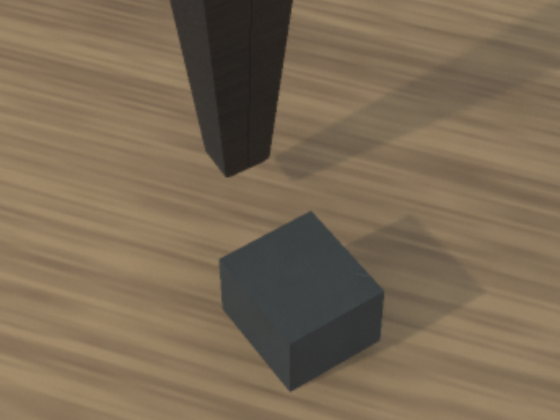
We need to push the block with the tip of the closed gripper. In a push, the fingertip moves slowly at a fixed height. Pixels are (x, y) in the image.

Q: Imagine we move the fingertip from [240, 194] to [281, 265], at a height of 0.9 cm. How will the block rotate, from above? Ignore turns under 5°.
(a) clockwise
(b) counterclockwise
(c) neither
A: c
